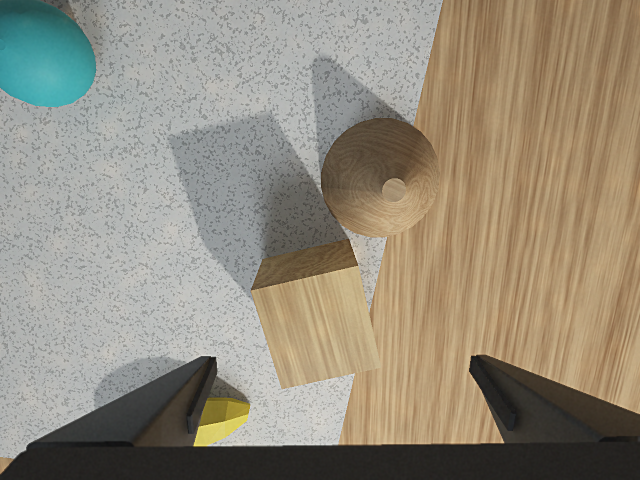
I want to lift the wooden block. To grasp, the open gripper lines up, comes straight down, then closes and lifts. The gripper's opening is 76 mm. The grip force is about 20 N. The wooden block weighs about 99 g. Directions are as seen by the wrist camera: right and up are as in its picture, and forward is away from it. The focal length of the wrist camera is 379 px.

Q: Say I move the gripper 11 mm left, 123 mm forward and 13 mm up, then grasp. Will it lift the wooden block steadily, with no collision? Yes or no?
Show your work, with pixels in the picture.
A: Open fingertips: [253, 279] and [374, 279]
Their height above the table: 5 mm
Way in: clear.
The fingers overlap it by 44 mm from their tips.
Width at the pads: 60 mm
Once gripped, the pads press on it about 5° from head-on.
Weight: about 99 g
Center of mass: [317, 309], 11 mm horizontally from the middle of where it's gripped
The pads can hold that.
Answer: Yes
